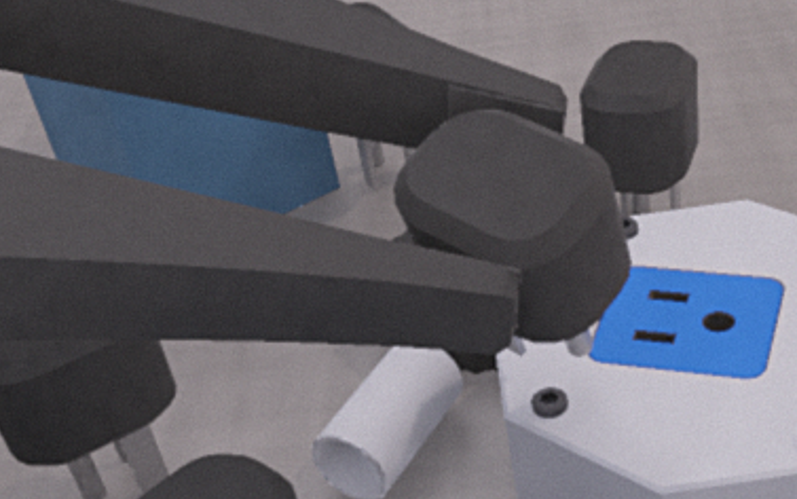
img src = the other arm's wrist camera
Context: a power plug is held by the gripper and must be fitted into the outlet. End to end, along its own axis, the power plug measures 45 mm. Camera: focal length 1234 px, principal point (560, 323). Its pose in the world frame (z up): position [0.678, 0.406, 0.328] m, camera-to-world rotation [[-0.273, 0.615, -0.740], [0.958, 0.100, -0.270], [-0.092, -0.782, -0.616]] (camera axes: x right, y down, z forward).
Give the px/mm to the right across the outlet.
5.3

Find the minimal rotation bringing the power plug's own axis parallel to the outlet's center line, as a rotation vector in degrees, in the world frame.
[-1, -19, 0]

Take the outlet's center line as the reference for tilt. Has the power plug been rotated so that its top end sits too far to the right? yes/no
no

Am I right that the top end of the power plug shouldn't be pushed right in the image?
No

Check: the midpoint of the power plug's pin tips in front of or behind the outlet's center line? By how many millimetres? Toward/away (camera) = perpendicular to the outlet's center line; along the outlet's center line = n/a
12.8 mm in front

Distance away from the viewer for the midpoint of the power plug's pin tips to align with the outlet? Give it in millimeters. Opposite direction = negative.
12.8

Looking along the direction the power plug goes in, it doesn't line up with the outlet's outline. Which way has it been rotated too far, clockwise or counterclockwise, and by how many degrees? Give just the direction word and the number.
clockwise 23

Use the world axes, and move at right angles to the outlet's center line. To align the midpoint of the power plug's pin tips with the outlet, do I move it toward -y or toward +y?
+y

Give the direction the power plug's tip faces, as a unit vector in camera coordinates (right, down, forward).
[0.19, 0.54, 0.82]

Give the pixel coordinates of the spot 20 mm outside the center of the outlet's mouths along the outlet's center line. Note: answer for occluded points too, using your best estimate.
(684, 231)

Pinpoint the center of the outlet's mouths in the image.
(688, 318)

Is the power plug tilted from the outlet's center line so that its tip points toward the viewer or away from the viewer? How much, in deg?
18° away

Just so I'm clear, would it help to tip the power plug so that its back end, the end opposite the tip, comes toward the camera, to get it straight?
No

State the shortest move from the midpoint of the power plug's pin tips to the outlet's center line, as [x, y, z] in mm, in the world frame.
[-19.2, 20.1, 0.0]

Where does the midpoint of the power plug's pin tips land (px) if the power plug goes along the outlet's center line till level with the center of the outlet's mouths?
(559, 372)

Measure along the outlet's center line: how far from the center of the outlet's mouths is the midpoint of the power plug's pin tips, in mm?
9.2 mm

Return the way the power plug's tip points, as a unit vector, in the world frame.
[-0.33, 0.01, -0.94]

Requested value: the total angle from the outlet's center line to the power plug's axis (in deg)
19
